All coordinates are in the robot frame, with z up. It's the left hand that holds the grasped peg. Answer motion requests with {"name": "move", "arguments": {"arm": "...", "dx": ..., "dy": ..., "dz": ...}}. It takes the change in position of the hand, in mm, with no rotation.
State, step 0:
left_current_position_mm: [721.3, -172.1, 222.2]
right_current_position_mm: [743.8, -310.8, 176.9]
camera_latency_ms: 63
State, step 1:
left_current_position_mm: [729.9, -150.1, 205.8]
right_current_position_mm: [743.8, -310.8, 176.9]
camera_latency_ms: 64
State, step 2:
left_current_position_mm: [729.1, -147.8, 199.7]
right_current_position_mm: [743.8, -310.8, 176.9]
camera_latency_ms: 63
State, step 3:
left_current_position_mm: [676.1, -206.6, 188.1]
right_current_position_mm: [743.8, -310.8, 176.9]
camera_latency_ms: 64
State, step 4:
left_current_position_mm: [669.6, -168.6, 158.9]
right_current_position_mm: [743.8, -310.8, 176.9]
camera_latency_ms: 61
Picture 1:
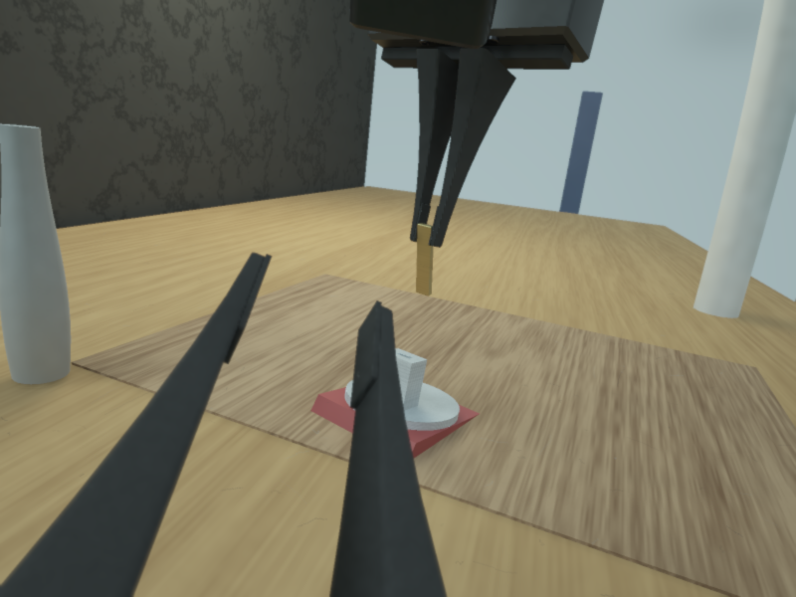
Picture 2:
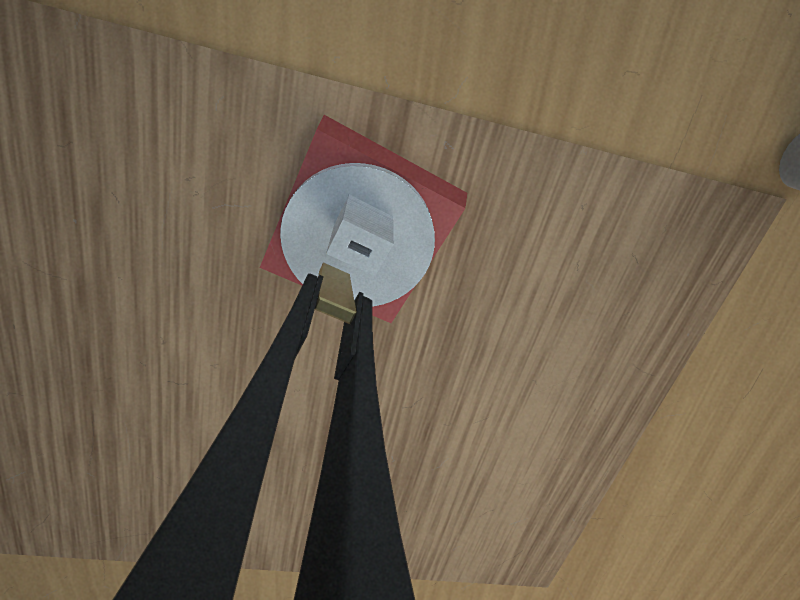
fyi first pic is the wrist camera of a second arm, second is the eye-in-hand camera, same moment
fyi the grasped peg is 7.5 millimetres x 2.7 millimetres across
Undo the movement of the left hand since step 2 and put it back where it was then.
{"name": "move", "arguments": {"arm": "left", "dx": 59.5, "dy": 20.8, "dz": 40.8}}
